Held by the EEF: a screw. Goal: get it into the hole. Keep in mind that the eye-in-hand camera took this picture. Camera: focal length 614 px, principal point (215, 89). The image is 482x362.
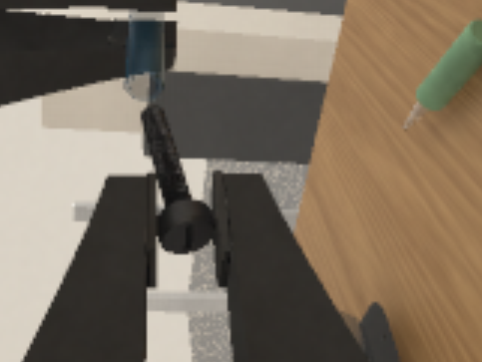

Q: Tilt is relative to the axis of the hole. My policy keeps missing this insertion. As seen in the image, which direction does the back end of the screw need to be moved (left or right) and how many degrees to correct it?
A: Left, 11 degrees

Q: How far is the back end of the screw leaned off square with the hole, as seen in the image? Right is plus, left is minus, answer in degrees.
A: 11°

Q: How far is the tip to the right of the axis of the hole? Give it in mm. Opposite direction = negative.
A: 2

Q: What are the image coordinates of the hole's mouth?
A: (144, 87)

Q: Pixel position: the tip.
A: (152, 114)

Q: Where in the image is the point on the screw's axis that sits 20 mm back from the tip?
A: (174, 188)

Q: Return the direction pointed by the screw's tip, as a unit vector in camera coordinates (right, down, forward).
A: [-0.27, -0.62, 0.74]

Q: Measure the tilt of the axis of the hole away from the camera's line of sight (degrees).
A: 38

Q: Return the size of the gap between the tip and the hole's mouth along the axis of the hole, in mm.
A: 9

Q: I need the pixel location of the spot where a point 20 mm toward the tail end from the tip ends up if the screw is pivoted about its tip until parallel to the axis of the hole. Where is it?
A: (151, 189)

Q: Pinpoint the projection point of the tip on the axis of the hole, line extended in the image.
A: (143, 114)

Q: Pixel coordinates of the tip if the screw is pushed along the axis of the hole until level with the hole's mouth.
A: (152, 87)

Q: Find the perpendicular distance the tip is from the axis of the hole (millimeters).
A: 2
